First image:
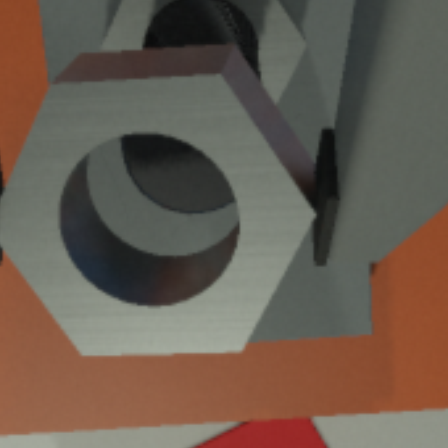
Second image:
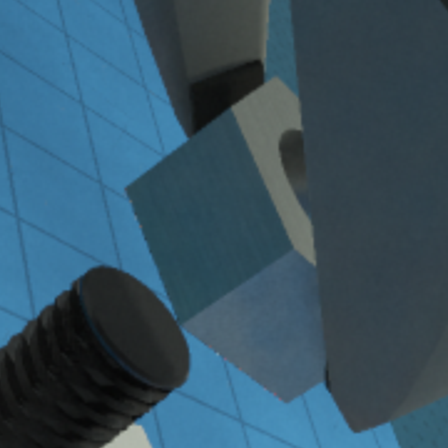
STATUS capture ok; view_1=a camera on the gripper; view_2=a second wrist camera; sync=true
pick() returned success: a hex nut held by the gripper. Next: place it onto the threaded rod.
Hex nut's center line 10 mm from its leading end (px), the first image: [157, 202]
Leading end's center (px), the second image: [228, 273]
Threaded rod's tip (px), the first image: [193, 146]
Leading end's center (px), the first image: [168, 178]

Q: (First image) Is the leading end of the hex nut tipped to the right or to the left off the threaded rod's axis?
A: Right

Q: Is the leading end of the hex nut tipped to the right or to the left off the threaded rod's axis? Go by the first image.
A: Right

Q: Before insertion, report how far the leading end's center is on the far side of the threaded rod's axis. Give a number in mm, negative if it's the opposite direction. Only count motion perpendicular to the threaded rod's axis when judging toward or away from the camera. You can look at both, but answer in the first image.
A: 0

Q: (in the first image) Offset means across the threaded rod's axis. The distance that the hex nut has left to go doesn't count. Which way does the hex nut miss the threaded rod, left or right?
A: left

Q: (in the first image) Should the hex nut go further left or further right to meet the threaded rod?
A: right
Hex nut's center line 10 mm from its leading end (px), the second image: [289, 231]
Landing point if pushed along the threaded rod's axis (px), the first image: [172, 146]
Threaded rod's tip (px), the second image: [140, 323]
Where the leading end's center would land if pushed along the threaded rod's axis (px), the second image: [148, 340]
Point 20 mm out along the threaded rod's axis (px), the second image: [250, 230]
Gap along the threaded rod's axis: 15 mm
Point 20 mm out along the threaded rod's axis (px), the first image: [190, 191]
